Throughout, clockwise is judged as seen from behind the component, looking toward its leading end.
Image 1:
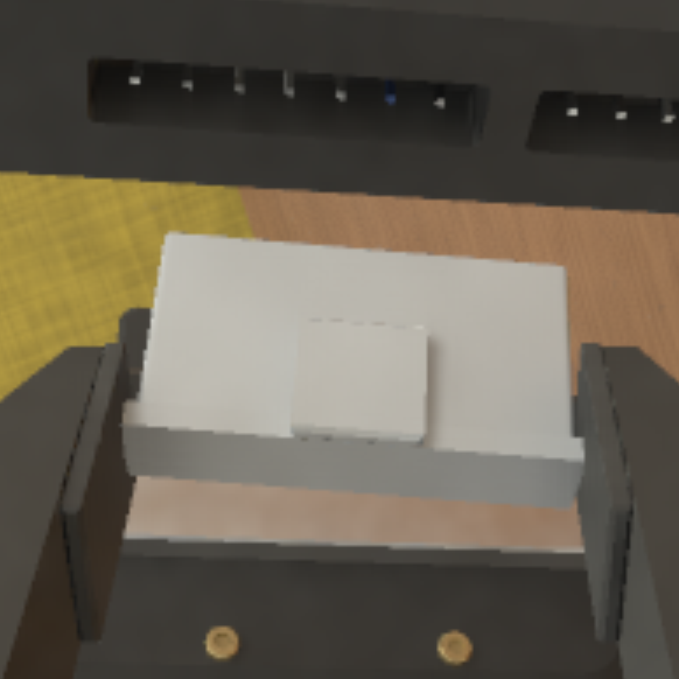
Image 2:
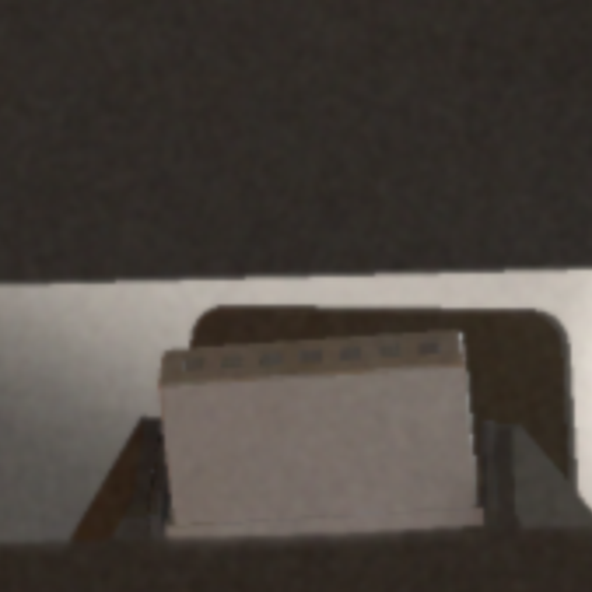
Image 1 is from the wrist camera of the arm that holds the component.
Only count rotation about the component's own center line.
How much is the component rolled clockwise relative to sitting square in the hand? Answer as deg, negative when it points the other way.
5
